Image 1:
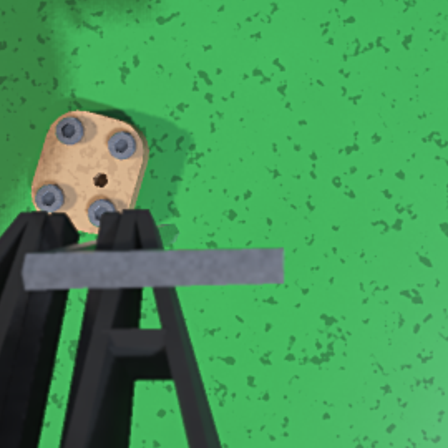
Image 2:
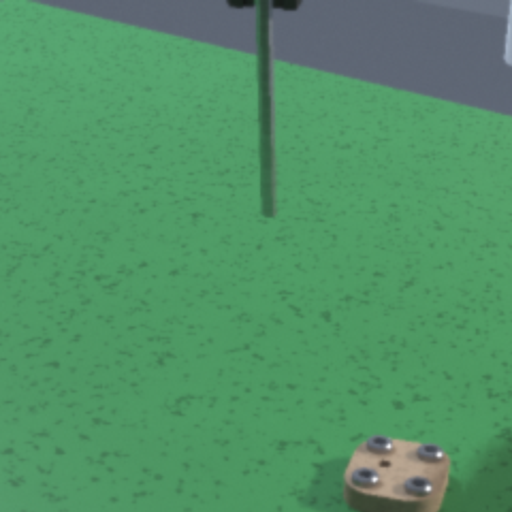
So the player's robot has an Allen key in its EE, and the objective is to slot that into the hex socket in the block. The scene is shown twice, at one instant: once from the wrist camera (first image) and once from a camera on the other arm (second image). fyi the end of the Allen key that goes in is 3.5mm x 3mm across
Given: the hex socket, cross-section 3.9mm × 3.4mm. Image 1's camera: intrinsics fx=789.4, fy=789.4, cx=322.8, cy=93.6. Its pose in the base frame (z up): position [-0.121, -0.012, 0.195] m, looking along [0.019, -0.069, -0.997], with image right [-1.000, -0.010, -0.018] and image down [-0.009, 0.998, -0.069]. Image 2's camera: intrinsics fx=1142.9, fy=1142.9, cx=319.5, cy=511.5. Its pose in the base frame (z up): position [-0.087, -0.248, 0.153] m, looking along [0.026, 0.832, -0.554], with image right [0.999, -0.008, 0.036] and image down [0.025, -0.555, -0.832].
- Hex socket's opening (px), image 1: [100, 180]
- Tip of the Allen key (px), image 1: [169, 233]
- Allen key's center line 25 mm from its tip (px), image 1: [135, 243]
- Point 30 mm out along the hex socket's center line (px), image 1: [55, 185]
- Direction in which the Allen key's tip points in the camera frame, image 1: [-0.01, 0.12, 0.99]
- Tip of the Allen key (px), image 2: [269, 215]
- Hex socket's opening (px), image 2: [384, 463]
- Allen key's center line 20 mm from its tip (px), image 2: [266, 125]
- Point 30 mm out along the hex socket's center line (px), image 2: [393, 354]
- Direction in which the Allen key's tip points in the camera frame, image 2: [0.00, 0.80, 0.60]
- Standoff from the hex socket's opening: 60.7 mm
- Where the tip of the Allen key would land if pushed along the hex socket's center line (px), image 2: [266, 448]
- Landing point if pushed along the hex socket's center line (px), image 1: [223, 205]

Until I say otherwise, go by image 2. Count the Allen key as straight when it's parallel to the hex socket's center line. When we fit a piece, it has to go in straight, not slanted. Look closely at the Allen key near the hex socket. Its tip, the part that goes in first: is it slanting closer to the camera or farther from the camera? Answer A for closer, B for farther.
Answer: B

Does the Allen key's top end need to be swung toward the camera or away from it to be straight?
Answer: The top end needs to be swung away from the camera.

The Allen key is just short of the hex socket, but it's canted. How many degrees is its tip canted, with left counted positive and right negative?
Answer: -2°

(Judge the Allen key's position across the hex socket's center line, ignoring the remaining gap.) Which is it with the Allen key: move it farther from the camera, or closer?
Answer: Move it closer to the camera, 4.8 mm.
